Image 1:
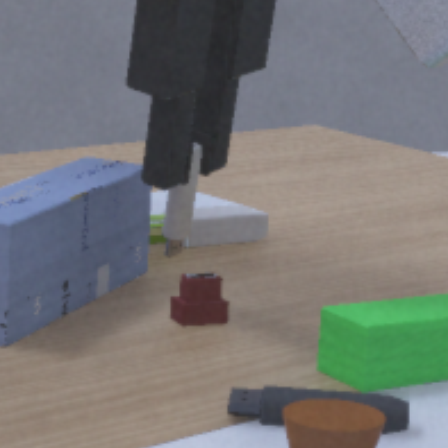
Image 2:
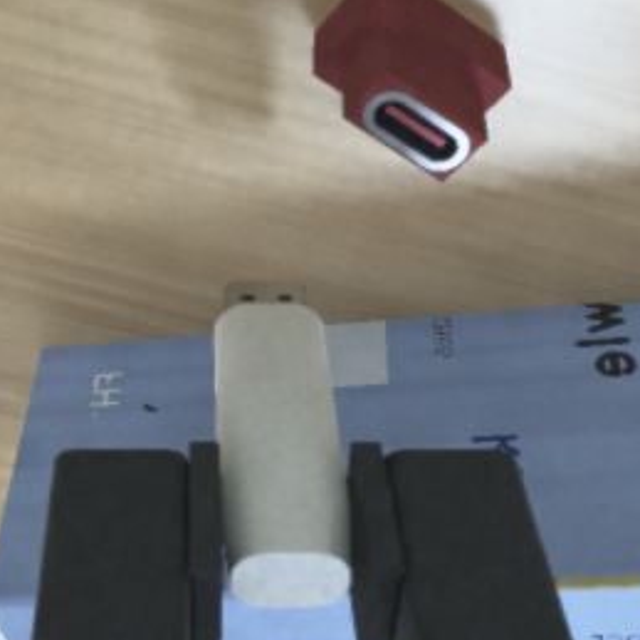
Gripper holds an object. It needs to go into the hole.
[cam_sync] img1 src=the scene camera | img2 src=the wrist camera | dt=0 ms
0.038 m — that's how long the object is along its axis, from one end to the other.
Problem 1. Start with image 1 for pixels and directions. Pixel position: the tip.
(173, 254)
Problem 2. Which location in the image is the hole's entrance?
(201, 275)
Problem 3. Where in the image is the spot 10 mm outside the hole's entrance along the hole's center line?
(203, 245)
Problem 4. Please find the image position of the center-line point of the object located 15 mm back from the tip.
(179, 212)
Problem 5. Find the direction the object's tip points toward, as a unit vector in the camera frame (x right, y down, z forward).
[-0.20, 0.90, 0.40]
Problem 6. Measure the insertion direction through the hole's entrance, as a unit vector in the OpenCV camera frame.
[-0.10, 0.96, 0.28]
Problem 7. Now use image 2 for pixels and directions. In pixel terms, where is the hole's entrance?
(416, 131)
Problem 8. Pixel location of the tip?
(264, 289)
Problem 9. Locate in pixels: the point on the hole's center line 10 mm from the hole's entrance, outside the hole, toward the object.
(421, 202)
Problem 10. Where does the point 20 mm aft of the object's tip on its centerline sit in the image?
(276, 420)
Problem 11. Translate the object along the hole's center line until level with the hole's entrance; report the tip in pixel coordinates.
(265, 279)
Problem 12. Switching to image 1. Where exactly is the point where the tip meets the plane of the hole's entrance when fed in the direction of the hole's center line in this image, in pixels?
(173, 258)
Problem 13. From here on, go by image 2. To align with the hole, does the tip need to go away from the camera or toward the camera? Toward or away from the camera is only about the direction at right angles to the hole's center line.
toward
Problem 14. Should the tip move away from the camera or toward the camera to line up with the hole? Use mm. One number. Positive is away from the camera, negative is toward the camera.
-17.8
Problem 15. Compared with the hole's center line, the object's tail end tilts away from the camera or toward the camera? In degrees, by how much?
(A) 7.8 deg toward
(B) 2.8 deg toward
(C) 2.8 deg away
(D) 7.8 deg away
A
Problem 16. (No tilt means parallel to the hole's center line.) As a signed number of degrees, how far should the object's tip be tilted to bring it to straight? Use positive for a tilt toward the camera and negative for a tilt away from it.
+7.8°
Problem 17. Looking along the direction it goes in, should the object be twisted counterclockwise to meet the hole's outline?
No.
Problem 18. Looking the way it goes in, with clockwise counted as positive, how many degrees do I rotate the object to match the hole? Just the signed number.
+34.0
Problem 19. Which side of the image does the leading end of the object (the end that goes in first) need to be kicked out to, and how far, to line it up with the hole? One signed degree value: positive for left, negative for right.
-5.6°
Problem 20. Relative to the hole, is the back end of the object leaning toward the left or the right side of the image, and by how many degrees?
Toward the right side, 5.6 degrees
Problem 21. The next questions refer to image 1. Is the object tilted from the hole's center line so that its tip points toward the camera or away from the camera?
away
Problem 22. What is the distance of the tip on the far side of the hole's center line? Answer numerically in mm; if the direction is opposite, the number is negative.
20.8
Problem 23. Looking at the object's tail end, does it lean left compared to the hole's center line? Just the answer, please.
no
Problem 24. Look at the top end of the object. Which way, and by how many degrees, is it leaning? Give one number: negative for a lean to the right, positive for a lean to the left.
-4.5°
